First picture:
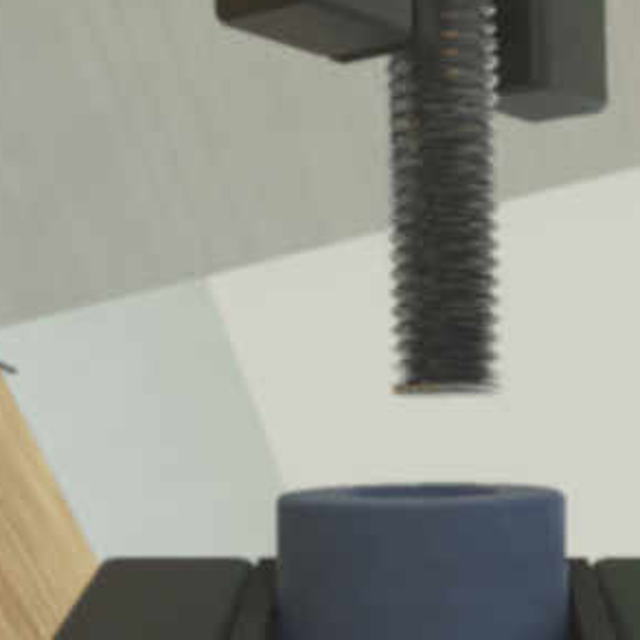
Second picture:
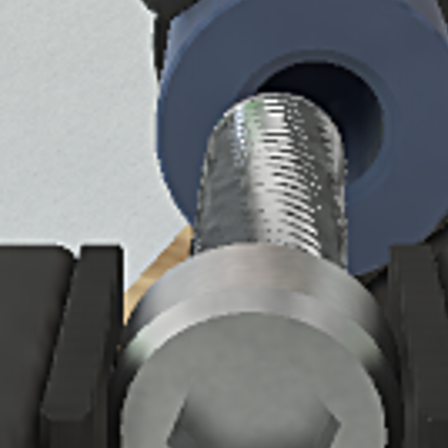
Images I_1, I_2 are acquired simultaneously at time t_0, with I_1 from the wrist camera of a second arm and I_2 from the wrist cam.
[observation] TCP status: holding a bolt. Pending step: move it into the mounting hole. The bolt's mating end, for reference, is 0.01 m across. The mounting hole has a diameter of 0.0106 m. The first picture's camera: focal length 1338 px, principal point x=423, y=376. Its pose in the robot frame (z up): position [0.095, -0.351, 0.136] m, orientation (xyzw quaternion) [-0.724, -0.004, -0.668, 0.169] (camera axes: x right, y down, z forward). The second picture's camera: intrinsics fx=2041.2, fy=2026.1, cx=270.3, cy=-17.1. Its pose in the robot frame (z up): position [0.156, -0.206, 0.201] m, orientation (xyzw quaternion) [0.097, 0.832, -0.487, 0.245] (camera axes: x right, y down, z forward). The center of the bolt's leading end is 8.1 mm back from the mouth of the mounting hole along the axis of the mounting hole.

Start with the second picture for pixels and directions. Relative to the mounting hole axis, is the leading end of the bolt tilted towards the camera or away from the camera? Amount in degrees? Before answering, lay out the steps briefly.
If it were straight, the bolt would be seen about 18° from end-on
It's seen about 19° from end-on
Its rear end leans 19 - 18 = 1° away from the camera, so its leading end points towards the camera
=> towards, 1 degree

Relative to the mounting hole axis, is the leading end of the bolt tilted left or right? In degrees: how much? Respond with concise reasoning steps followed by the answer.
Leading end at x=276, y=155
30 mm back along its center line: x=261, y=327
If it were straight, that would be at x=280, y=313
The difference has a component of 19.9 px left
At about 17.52 px/mm, that's 19.9 / 17.52 = 1.1 mm
Its rear end leans asin(1.1 / 30) = 2° that way, so its leading end points right
=> right, 2 degrees

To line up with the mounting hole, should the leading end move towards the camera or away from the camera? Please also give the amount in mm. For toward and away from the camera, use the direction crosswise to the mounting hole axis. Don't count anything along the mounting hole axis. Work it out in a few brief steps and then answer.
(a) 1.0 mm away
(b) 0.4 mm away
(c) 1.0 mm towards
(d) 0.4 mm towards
The second picture: leading end at x=276, y=155, mounting hole at x=315, y=133
The first picture: leading end at x=447, y=395, mounting hole at x=420, y=492
Let g be the gap along the axis, d the offset away from the second picture's camera, and s the offset to the right in the second picture
s ≈ -3.0 mm
In the second picture it looks 1.3 mm out along the axis: 0.29 g + 0.96 d + 0.03 s = 1.3
In the first picture it looks 8.2 mm out along the axis: 1.0 g + 0.04 d - 0.06 s = 8.2
Solving: g = 8.1 mm, d = -1.0 mm
=> a

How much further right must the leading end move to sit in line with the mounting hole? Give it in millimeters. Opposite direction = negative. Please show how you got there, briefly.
Leading end at x=276, y=155, mounting hole at x=315, y=133
Gap along the axis ≈ 8.1 mm
Pushed straight in, it lands at x=275, y=122
Its miss has a component of 39.2 px left
Scale that way ≈ 13.29 px/mm
Offset = 39.2 / 13.29 = 2.9 mm
=> 2.9
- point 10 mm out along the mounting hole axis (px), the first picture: x=418, y=372
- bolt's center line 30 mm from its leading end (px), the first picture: x=440, y=49
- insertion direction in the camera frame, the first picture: [0.01, 1.00, -0.01]
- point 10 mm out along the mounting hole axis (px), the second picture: x=318, y=174
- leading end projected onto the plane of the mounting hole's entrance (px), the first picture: x=448, y=489

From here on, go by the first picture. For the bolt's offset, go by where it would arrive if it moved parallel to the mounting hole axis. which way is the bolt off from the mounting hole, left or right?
right
